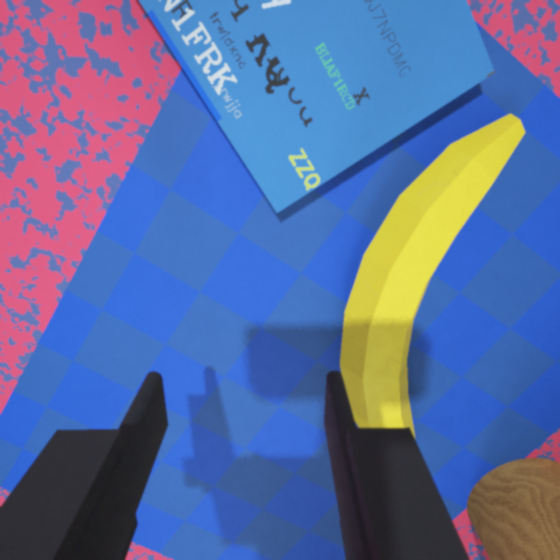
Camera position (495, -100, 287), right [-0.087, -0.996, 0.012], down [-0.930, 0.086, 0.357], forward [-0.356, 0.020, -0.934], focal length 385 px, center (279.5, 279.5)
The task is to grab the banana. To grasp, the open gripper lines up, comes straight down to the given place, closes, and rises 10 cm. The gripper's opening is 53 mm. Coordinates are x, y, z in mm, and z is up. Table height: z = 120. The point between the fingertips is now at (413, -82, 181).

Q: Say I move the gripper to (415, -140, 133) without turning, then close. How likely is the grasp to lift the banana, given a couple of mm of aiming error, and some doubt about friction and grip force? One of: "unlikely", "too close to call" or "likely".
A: too close to call

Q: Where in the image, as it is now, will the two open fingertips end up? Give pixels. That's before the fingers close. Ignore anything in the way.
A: (322, 315) and (441, 315)

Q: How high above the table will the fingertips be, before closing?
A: 13 mm

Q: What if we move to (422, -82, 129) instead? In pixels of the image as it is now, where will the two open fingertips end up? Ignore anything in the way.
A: (192, 309) and (310, 309)

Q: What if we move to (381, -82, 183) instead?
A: (181, 479) and (329, 478)

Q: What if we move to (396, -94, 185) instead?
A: (207, 447) and (363, 446)

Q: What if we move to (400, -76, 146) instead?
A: (178, 374) and (301, 373)
